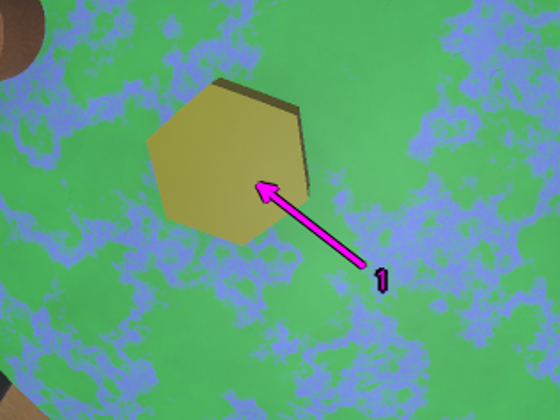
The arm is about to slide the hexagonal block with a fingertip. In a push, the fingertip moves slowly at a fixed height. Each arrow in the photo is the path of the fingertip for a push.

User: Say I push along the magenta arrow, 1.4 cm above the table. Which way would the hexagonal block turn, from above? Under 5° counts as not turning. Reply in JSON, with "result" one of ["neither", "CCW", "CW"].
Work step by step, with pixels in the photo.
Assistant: The push goes from [362, 265] to [259, 185].
In the photo, it goes mostly left.
The center of mass is at [230, 162].
The push's line passes through the center of mass.
Pushing left, through the center of mass, slides it with almost no turn.
Answer: {"result": "neither"}
